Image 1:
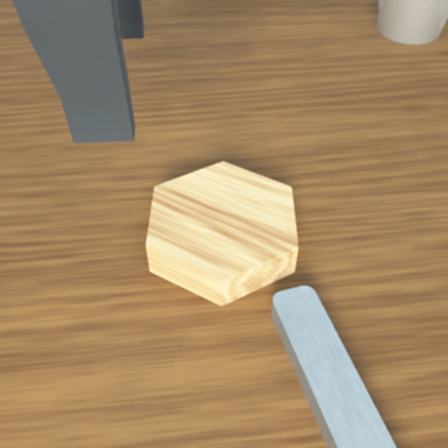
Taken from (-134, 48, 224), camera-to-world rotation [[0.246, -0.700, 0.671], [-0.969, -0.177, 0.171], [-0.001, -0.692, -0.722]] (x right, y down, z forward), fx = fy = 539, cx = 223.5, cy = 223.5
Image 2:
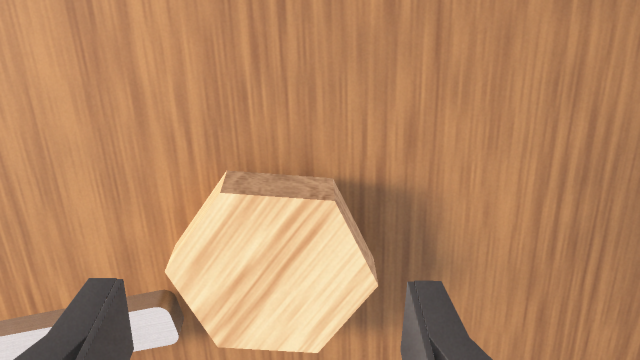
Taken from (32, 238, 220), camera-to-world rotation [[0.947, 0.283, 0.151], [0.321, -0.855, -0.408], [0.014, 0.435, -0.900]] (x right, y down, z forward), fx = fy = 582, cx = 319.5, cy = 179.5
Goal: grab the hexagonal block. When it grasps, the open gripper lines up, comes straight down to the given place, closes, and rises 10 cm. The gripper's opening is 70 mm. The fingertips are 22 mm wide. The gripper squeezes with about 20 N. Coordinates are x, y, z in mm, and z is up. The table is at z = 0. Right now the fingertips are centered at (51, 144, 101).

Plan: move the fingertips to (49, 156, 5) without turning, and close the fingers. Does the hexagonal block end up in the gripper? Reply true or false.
false

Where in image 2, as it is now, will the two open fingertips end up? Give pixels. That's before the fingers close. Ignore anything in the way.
(197, 133) and (375, 135)

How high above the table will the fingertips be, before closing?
5 mm

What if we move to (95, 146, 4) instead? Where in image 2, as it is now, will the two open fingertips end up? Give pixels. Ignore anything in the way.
(302, 186) and (470, 188)

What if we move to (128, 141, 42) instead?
(381, 267) and (569, 269)

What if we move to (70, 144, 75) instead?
(215, 273) and (447, 275)

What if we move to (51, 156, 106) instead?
(133, 287) and (426, 290)
